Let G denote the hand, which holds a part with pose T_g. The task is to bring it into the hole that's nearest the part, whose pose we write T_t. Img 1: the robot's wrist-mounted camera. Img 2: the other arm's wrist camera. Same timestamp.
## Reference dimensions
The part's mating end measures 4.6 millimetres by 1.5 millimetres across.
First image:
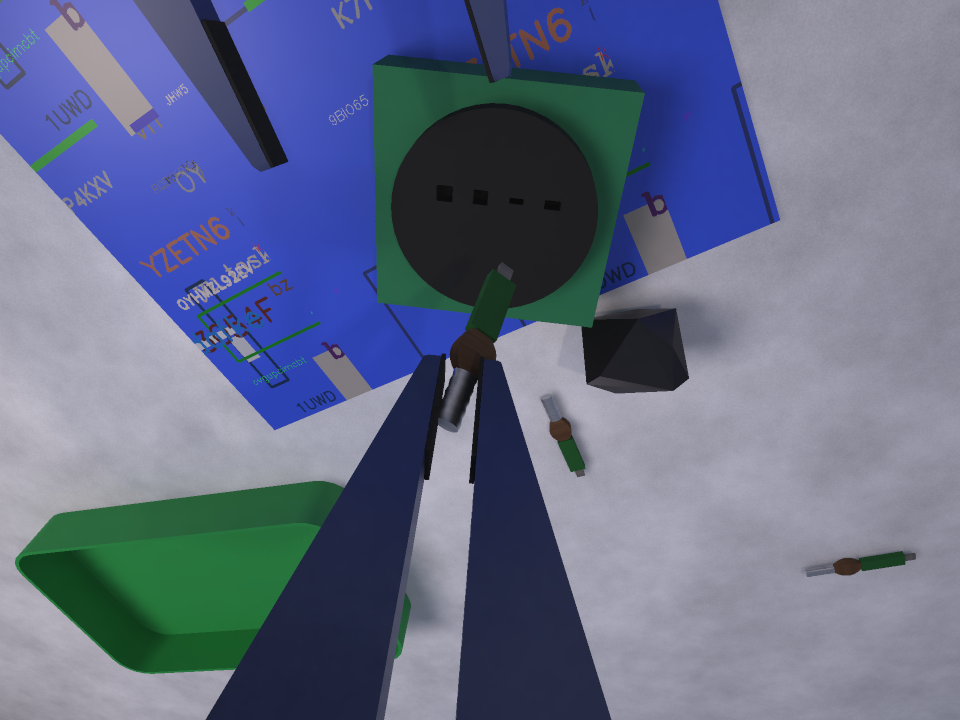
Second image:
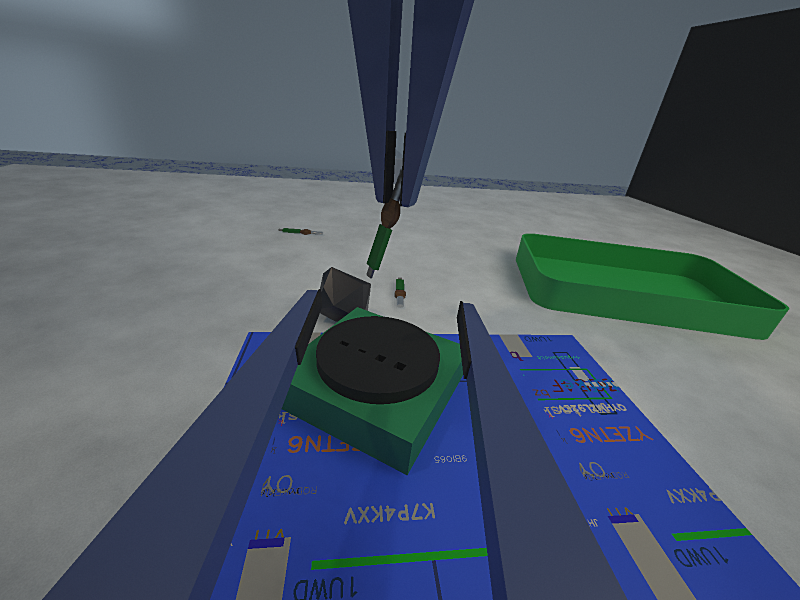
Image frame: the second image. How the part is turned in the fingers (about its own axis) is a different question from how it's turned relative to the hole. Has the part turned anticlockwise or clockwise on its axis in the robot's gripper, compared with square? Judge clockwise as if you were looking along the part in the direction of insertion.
Clockwise
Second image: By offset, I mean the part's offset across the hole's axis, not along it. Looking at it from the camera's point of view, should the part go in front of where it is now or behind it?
front
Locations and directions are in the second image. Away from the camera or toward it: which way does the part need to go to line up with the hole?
toward
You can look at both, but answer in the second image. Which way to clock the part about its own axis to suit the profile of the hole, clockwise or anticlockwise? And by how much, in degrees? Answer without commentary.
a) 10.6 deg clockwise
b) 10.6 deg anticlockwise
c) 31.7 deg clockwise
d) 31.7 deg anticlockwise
d
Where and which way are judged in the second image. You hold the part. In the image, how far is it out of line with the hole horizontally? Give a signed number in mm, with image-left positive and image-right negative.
-2.2 mm
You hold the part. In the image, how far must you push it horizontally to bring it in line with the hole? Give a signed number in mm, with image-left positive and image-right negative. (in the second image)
+2.2 mm
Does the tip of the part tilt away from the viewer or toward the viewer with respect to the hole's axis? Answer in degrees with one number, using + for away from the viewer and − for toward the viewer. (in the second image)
-7.5
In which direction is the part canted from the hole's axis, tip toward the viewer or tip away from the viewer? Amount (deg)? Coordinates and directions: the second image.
Toward, 7.5 deg
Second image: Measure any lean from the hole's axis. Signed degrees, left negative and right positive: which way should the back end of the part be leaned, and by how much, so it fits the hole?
-15.1°
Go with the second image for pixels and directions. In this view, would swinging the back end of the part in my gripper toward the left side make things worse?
No
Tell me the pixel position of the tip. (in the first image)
(506, 267)
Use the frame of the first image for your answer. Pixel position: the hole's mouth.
(516, 201)
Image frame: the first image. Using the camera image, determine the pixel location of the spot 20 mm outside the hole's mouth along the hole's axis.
(514, 221)
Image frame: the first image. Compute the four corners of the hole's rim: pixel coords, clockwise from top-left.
(509, 198), (523, 199), (523, 205), (509, 203)
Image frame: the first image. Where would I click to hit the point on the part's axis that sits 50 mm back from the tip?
(459, 392)
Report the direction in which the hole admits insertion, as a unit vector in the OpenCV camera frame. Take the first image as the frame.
[0.09, -0.57, 0.82]
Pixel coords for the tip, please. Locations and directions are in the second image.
(369, 276)
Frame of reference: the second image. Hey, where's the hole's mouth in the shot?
(361, 350)
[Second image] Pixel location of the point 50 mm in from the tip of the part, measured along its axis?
(398, 189)
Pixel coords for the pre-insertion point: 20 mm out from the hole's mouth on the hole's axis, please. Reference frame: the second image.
(363, 324)
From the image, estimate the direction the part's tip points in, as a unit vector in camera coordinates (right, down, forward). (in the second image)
[-0.33, 0.88, 0.33]
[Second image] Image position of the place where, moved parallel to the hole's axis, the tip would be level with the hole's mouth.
(365, 348)
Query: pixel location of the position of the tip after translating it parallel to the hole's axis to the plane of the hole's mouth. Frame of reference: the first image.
(513, 209)
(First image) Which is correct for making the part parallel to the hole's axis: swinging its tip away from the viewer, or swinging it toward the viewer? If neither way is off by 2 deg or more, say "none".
Away
